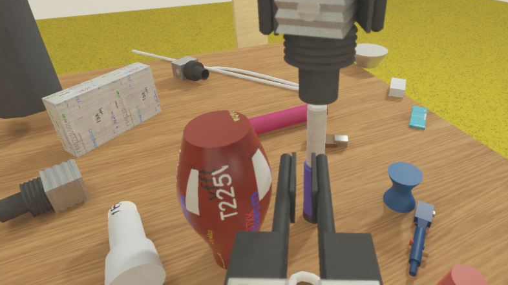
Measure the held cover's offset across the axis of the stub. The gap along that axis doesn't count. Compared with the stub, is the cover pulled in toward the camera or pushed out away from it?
Pulled in
